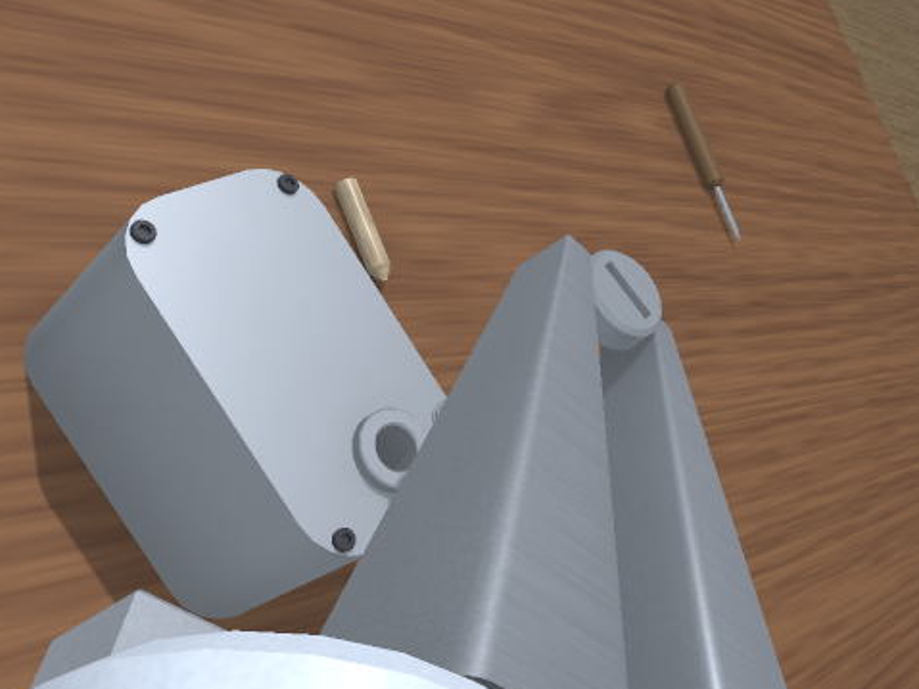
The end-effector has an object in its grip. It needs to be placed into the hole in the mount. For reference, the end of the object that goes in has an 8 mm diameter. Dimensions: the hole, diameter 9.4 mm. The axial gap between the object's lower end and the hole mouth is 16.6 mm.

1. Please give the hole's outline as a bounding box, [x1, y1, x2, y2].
[376, 424, 418, 470]
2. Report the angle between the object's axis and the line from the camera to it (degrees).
40.4°
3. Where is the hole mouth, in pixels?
(398, 447)
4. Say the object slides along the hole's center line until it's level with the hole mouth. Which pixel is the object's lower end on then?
(399, 450)
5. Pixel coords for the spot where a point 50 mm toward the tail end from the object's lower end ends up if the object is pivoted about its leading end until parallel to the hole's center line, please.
(638, 315)
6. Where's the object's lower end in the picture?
(449, 422)
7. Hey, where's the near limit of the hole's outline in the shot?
(380, 457)
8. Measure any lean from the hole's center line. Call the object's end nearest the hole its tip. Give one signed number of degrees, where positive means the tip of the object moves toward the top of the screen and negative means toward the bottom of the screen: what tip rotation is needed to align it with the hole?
4.6
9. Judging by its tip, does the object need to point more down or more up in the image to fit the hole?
up
